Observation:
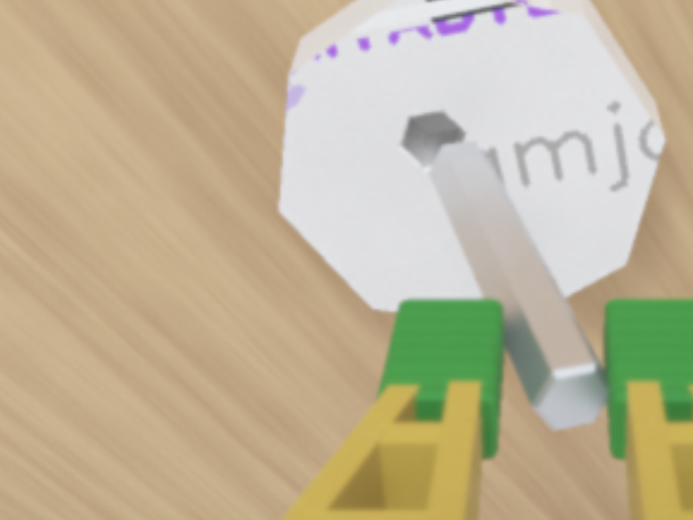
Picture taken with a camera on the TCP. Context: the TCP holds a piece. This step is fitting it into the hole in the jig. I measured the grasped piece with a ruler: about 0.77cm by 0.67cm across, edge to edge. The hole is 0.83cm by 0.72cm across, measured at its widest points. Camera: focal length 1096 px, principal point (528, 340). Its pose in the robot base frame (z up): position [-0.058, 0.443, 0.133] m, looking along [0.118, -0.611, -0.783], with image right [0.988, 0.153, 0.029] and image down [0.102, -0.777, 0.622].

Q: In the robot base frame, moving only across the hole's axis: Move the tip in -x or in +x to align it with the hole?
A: -x

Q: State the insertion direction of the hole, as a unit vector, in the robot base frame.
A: [0.00, 0.00, -1.00]

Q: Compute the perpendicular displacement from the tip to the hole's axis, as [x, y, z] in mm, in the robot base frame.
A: [-3.3, -1.0, 0.0]

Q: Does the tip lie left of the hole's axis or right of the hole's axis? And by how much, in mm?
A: Right, 3.4 mm

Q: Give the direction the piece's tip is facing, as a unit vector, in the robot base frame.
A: [-0.23, -0.07, -0.97]

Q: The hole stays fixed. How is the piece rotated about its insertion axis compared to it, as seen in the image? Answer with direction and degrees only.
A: clockwise 11 degrees

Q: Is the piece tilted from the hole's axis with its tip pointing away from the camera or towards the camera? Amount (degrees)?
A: Away, 4 deg

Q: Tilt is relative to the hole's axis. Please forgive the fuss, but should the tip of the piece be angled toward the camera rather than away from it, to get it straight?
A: Yes

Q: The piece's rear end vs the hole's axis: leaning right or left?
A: Right

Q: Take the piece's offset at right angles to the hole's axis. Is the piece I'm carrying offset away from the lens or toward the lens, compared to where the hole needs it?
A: It's offset toward the lens.

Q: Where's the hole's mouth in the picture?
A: (433, 140)

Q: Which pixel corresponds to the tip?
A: (459, 166)

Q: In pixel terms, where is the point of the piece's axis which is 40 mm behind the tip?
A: (556, 363)

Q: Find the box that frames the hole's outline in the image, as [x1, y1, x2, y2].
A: [401, 112, 464, 168]

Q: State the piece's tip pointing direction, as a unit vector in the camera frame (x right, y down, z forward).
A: [-0.27, -0.57, 0.78]

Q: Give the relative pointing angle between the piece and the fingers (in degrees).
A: 17 deg

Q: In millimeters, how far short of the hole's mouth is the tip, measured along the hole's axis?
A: 7.4 mm

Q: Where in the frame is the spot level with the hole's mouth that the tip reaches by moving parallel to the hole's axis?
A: (460, 137)
